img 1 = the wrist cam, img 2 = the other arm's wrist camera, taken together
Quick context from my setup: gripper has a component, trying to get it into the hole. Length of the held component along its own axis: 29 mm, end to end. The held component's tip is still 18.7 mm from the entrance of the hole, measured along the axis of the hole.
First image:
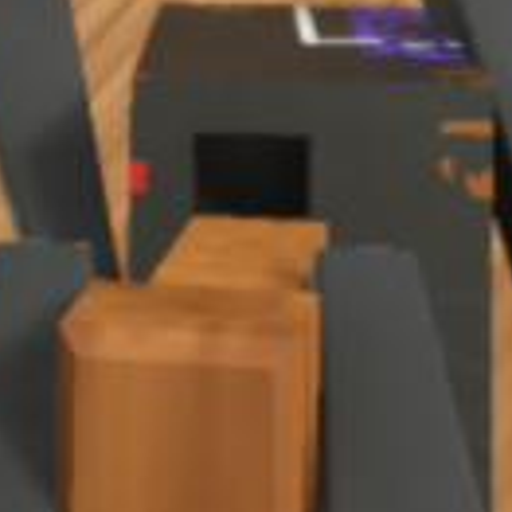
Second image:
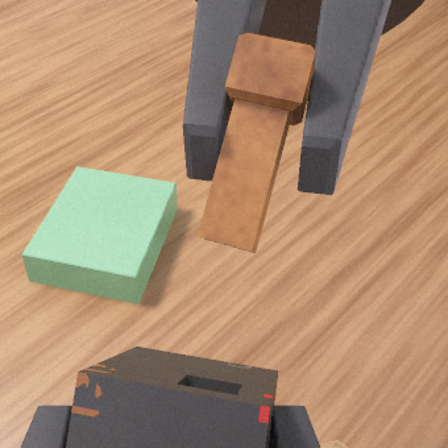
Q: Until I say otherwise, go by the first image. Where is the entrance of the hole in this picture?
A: [251, 193]
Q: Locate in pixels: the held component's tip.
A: [259, 287]
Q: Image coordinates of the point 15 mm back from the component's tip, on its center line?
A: [221, 367]
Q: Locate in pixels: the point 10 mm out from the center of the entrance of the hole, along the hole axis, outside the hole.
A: [251, 228]
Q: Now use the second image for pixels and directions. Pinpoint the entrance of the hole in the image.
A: [210, 384]
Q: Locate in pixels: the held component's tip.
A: [227, 245]
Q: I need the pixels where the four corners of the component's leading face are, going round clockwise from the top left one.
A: [197, 236], [251, 251], [255, 253], [205, 239]
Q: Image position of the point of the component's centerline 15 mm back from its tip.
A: [255, 142]
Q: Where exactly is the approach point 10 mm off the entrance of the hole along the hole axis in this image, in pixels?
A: [220, 309]
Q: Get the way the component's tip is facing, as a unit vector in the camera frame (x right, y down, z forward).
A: [-0.27, 0.96, -0.09]
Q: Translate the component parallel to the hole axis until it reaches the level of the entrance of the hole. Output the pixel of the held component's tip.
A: [209, 382]
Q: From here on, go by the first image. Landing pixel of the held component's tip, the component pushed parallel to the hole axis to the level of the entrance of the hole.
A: [257, 213]
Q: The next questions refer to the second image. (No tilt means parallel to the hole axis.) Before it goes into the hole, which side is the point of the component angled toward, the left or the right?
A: It's angled toward the left.
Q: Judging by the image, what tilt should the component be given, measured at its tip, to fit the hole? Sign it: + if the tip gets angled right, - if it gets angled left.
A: 7.5°
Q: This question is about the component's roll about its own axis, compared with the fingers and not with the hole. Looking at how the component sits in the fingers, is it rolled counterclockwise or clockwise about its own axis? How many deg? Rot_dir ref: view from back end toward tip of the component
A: 0.0°
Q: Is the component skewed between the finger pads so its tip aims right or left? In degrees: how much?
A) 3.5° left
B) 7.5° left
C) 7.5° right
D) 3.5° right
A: B
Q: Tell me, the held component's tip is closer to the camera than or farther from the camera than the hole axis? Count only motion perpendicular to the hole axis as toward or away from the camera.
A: farther
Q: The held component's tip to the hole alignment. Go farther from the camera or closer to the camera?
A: closer
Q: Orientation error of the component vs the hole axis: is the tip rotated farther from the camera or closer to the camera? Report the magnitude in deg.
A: 0.6° farther
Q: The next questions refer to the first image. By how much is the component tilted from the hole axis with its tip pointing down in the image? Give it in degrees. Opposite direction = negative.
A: -0.2
